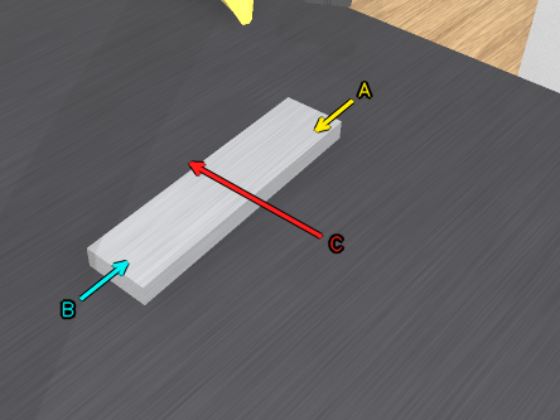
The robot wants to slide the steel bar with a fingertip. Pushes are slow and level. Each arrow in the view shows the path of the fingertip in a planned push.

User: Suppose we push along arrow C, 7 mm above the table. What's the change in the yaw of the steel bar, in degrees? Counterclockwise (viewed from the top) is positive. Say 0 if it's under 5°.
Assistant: 26
